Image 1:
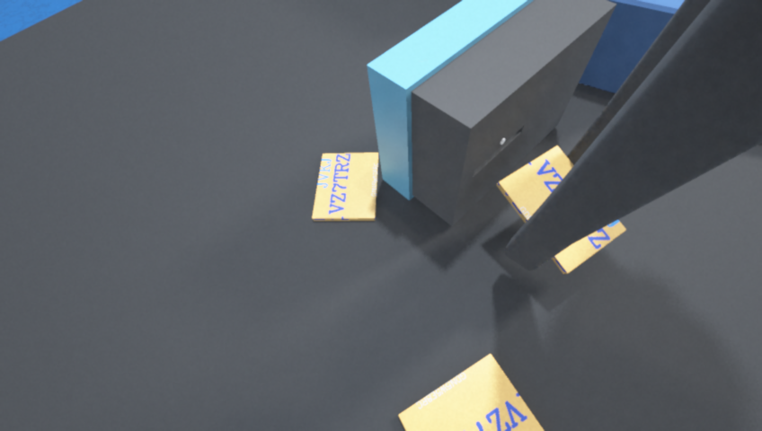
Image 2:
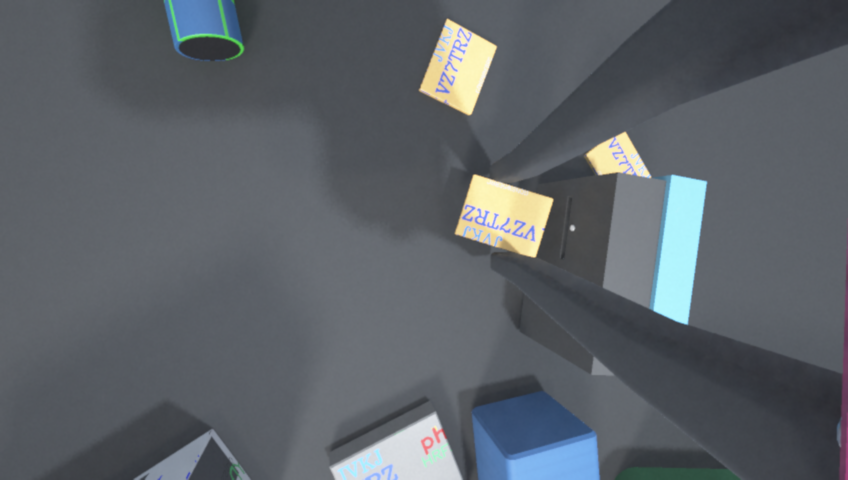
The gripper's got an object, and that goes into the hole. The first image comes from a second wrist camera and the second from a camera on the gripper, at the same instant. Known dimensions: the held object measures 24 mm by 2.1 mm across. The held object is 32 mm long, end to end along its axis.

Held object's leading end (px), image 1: (527, 164)
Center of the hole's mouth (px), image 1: (499, 150)
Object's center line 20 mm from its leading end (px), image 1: (569, 217)
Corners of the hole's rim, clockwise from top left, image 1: (475, 170), (523, 126), (521, 132), (473, 175)
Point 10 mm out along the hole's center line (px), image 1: (526, 167)
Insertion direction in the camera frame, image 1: [-0.69, -0.59, 0.42]
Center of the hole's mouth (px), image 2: (565, 227)
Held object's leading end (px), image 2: (543, 228)
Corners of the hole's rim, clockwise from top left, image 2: (567, 196), (571, 196), (563, 258), (560, 258)
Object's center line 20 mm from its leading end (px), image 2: (493, 213)
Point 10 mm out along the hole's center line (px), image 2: (543, 224)
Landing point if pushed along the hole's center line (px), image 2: (564, 231)
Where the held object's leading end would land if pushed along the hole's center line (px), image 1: (501, 148)

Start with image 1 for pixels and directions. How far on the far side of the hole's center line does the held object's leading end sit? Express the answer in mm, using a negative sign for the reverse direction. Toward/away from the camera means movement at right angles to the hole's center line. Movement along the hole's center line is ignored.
+1.5

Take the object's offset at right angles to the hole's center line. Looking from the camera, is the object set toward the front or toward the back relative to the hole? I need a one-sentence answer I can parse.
It is set toward the back.

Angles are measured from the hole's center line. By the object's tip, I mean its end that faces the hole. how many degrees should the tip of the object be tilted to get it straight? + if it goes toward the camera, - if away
-6°

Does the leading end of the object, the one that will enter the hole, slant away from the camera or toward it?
toward

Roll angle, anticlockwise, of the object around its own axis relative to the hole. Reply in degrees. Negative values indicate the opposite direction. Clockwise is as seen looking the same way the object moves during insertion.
+1

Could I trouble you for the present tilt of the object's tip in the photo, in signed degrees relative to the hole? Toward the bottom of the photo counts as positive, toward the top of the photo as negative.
-19°

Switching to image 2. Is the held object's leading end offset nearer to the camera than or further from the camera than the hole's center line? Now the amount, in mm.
0.5 mm further
